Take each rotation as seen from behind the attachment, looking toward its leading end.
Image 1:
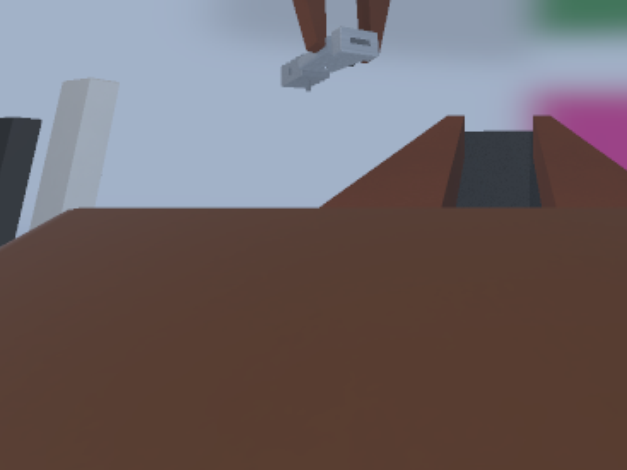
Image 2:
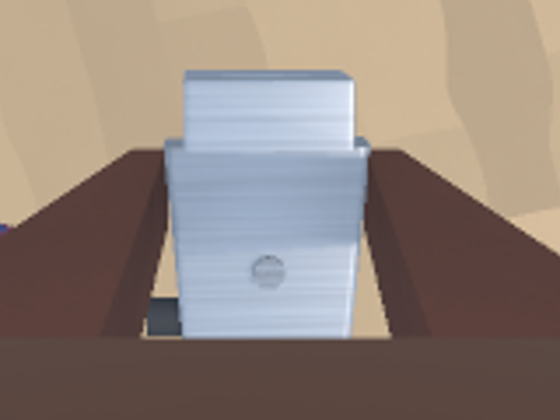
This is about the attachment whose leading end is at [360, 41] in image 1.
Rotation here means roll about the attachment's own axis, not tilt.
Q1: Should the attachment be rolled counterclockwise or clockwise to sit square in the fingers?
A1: Counterclockwise
